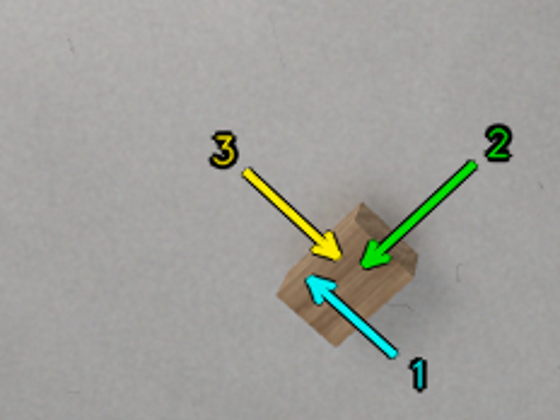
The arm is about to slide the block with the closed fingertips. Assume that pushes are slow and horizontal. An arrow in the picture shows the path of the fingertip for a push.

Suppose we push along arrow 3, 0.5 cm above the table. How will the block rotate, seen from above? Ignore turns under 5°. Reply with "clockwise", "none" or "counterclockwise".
none
